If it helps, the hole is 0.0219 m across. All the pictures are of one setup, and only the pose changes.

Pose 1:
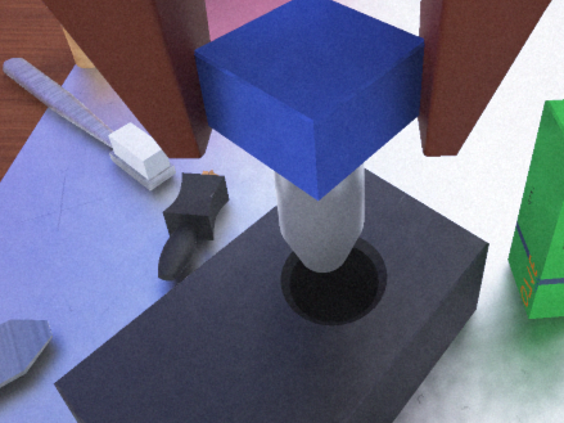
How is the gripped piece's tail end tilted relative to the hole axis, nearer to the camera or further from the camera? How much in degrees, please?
0.0 degrees
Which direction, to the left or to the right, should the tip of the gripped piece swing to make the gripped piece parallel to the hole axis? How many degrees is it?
0.0 degrees
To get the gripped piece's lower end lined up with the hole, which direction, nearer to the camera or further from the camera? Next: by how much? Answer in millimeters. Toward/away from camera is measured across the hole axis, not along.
Nearer, 7 mm

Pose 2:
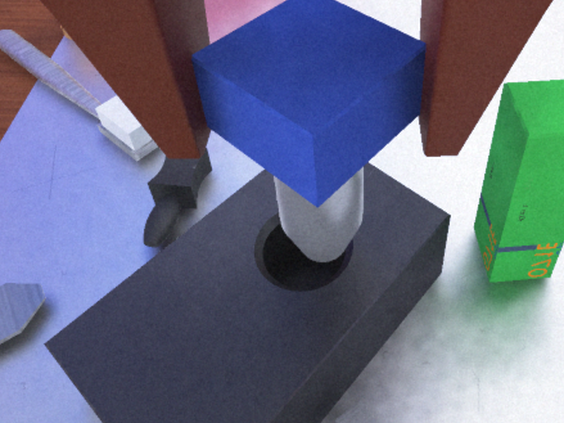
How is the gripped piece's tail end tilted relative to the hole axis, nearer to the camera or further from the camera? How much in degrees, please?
0.0 degrees
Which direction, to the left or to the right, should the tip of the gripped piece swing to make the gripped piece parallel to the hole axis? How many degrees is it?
0.0 degrees
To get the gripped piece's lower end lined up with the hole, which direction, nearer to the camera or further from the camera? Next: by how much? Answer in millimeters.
Further, 2 mm

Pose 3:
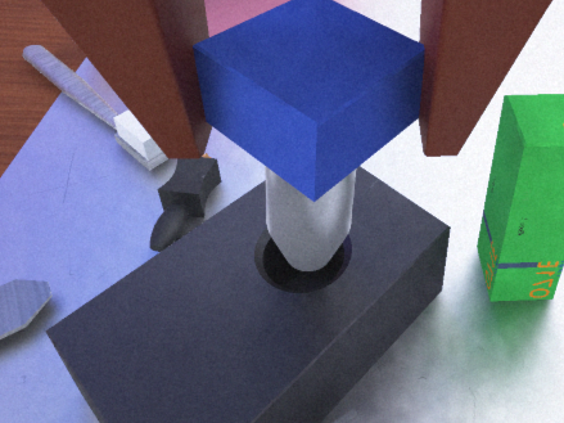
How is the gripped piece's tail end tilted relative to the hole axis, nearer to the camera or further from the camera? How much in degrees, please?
Nearer, 1.0 degrees
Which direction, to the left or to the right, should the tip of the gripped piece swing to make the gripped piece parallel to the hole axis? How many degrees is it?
Right, 4.0 degrees
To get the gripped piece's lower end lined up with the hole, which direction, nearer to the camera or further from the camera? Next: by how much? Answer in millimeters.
Further, 5 mm

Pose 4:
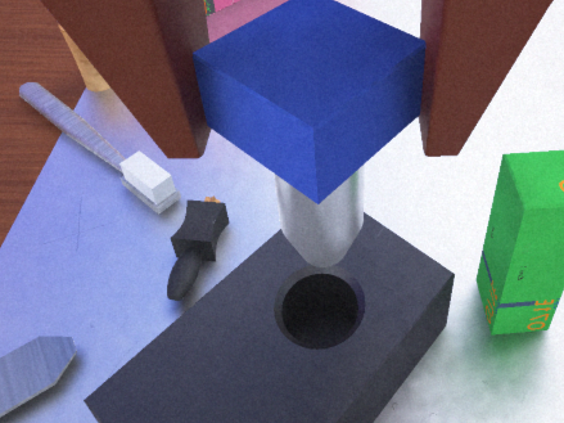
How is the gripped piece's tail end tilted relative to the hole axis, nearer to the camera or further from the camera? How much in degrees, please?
0.0 degrees
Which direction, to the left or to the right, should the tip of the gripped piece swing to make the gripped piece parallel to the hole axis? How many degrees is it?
0.0 degrees
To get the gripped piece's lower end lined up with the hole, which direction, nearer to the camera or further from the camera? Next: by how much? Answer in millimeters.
0 mm

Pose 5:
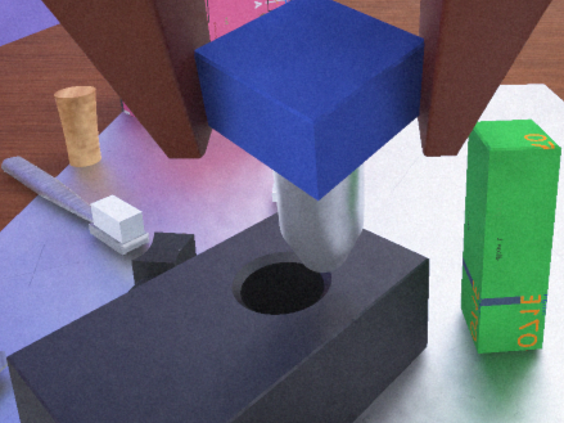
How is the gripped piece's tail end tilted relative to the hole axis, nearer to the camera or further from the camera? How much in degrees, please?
Nearer, 18.9 degrees
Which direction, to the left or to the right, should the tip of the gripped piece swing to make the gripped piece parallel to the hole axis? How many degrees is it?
Left, 1.9 degrees
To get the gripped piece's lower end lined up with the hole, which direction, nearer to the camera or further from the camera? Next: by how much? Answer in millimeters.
Further, 4 mm

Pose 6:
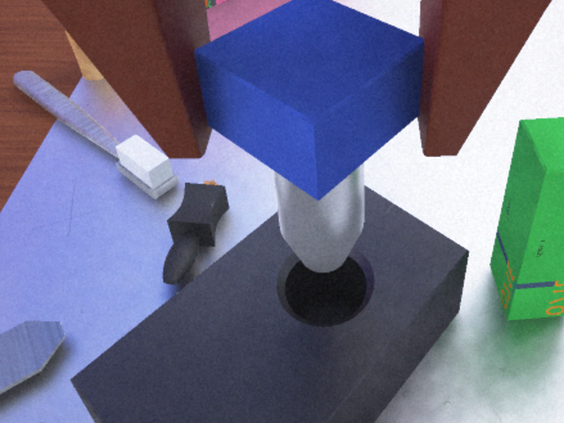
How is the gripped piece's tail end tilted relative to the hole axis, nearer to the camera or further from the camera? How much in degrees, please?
0.0 degrees
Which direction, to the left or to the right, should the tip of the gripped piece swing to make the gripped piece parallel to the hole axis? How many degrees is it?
0.0 degrees
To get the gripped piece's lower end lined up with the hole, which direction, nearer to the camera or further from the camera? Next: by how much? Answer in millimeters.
0 mm

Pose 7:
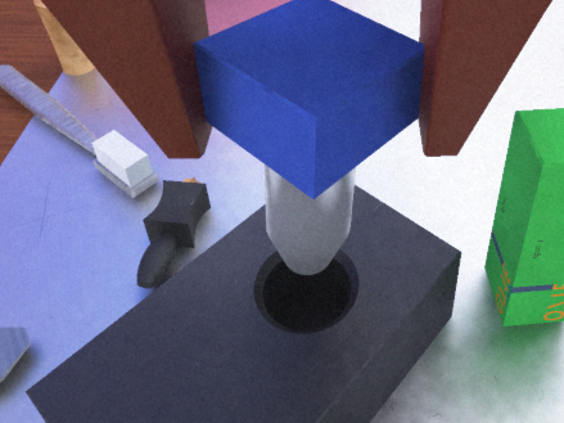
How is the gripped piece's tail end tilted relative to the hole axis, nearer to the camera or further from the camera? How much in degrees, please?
Further, 0.2 degrees
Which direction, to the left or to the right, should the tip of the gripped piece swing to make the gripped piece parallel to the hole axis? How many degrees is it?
Right, 4.2 degrees
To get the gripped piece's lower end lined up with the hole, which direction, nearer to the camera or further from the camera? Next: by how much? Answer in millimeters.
Nearer, 6 mm

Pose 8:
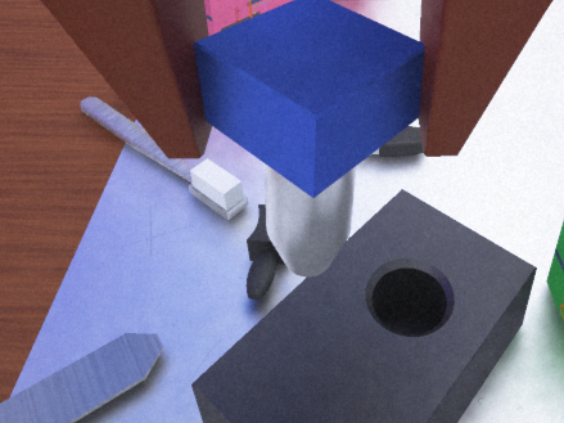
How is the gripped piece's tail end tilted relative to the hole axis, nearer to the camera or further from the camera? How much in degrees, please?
Further, 0.2 degrees
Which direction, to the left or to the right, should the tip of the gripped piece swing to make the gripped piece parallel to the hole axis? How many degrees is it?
Right, 3.9 degrees
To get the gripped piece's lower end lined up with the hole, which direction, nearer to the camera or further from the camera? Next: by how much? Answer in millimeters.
Further, 9 mm
